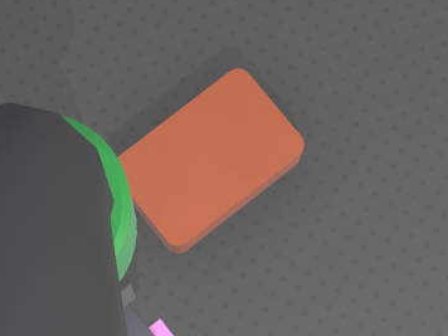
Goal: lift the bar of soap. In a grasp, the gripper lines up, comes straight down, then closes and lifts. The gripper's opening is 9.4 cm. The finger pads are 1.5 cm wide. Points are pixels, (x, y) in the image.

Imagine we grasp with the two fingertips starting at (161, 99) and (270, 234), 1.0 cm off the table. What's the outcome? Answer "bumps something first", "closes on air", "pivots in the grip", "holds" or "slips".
holds
